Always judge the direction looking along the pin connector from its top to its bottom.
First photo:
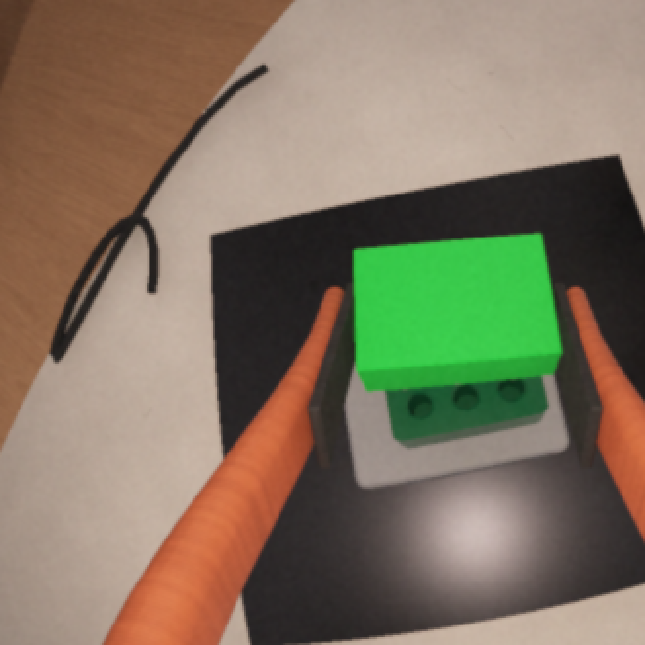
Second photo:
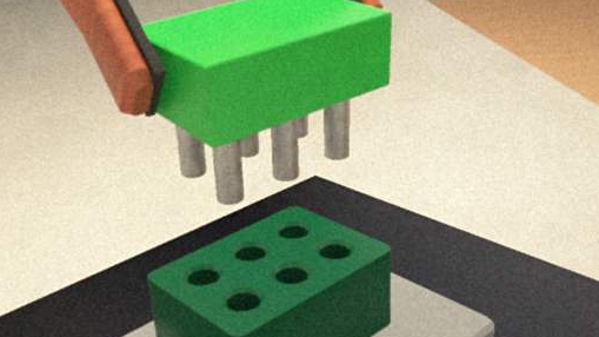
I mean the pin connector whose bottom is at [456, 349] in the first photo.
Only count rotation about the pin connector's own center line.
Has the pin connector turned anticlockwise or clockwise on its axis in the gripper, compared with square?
Anticlockwise
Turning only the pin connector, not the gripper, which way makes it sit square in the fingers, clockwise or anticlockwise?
Clockwise
